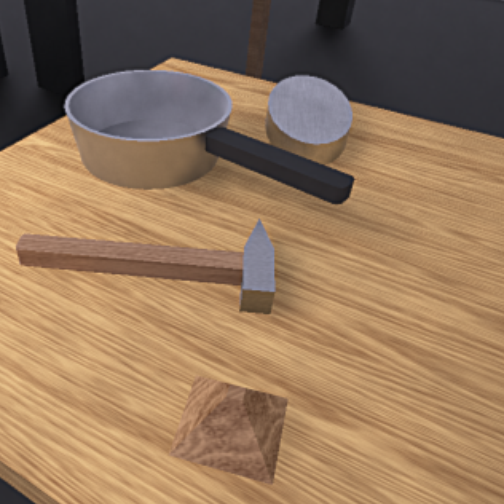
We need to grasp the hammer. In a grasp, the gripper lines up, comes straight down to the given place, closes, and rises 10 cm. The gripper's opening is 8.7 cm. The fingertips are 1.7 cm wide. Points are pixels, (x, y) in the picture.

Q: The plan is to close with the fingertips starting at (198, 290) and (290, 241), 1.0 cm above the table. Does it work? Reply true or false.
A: true
